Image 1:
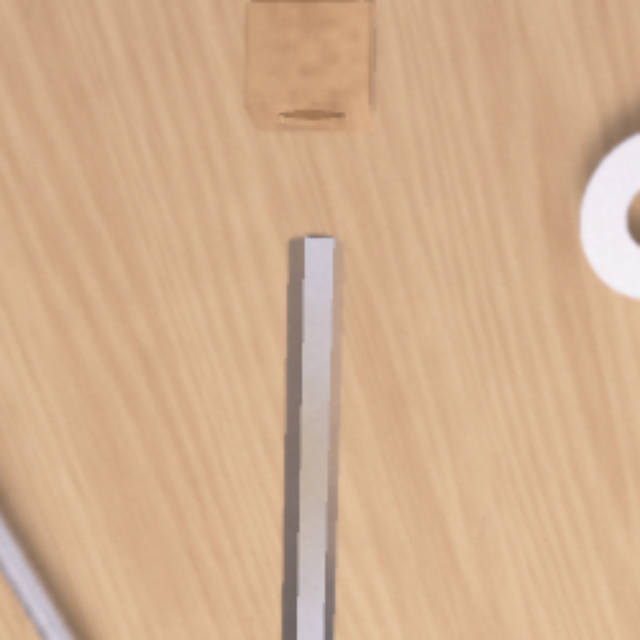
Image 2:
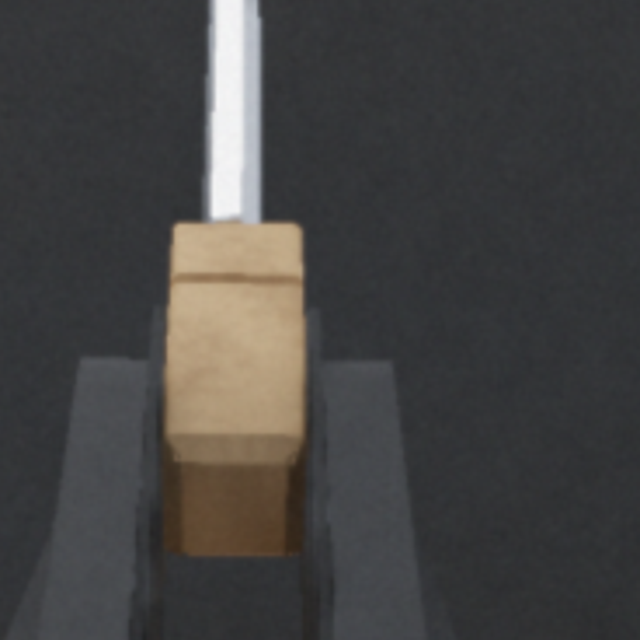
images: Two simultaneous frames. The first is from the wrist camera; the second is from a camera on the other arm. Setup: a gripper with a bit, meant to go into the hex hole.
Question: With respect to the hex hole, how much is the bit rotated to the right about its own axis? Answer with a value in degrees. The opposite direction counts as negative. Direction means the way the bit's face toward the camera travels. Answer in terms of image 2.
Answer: +19
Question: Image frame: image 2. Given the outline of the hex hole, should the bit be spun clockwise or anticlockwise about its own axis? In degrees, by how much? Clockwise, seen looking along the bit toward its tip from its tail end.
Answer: Clockwise, 19°
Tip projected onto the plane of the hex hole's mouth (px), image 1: (319, 121)
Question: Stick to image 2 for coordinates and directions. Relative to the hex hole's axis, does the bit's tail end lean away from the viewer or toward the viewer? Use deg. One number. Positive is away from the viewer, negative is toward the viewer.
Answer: -1
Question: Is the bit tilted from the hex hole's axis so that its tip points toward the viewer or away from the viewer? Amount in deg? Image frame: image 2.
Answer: Away, 1°
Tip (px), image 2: (230, 237)
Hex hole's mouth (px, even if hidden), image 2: (236, 281)
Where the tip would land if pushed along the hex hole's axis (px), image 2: (229, 297)
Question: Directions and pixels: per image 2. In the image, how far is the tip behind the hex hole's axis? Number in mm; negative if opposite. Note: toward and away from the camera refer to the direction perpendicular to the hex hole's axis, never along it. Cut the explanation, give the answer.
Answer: +1.3
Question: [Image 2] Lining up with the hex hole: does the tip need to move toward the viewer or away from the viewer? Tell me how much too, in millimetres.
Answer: Toward, 1.3 mm
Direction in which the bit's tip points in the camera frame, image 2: [-0.02, 0.66, -0.75]
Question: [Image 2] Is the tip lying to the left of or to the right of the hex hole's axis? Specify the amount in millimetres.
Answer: Left, 0.5 mm
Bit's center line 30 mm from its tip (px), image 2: (233, 34)
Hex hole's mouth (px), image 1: (310, 118)
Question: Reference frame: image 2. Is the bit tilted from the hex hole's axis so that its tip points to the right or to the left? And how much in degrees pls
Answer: 0°
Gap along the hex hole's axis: 7.6 mm
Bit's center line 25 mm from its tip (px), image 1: (308, 587)
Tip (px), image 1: (316, 238)
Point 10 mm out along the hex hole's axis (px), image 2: (237, 204)
